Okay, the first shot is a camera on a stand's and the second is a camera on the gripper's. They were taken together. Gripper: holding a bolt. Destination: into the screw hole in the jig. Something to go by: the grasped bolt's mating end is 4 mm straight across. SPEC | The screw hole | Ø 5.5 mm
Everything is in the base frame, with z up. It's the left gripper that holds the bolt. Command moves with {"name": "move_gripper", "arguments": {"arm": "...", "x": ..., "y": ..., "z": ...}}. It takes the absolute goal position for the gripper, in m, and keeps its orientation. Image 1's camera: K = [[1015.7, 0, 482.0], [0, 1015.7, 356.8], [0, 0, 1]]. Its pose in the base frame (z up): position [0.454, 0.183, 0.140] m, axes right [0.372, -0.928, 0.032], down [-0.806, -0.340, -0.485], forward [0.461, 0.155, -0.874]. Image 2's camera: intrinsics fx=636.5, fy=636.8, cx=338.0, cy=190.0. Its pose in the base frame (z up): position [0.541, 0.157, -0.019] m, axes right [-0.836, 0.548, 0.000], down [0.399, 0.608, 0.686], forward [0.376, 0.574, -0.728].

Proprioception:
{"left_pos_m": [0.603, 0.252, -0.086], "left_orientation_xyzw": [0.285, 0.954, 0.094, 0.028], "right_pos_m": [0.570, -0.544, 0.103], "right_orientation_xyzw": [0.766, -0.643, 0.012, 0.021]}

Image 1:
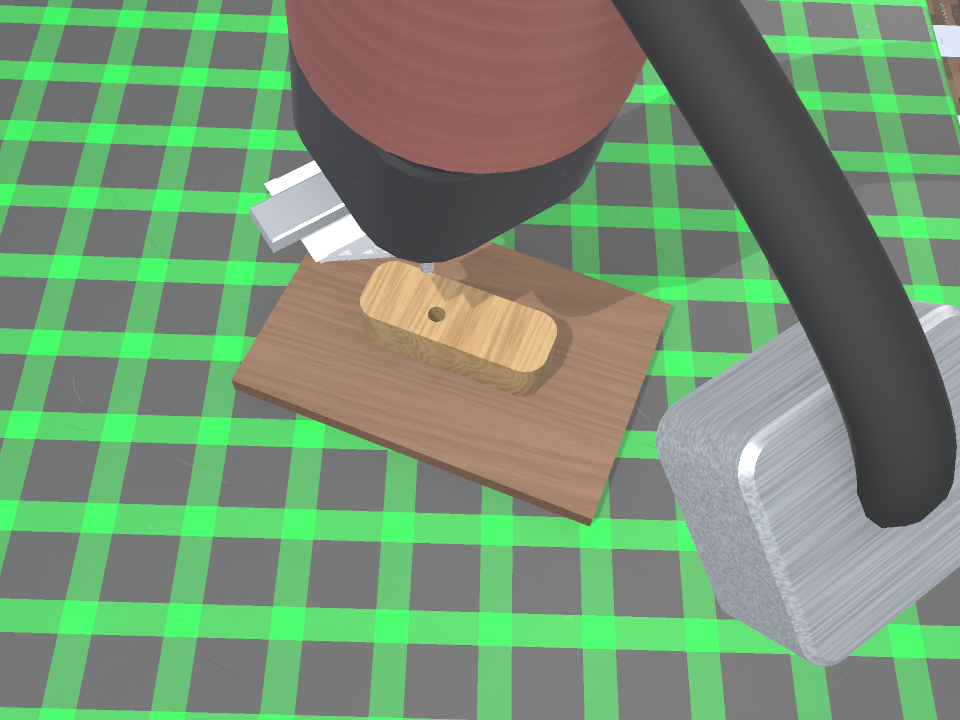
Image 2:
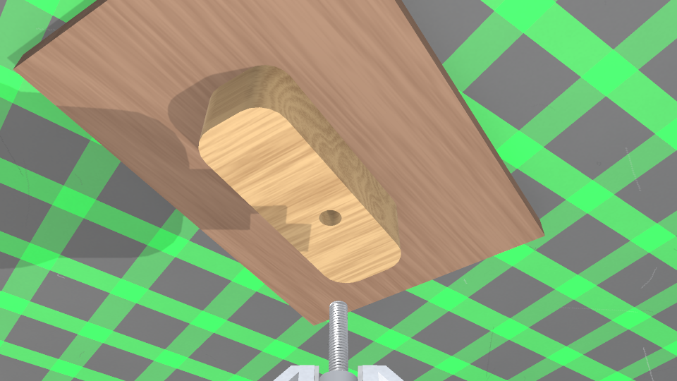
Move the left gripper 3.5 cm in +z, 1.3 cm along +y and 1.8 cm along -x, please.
{"name": "move_gripper", "arguments": {"arm": "left", "x": 0.585, "y": 0.265, "z": -0.051}}
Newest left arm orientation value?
[0.285, 0.954, 0.094, 0.028]
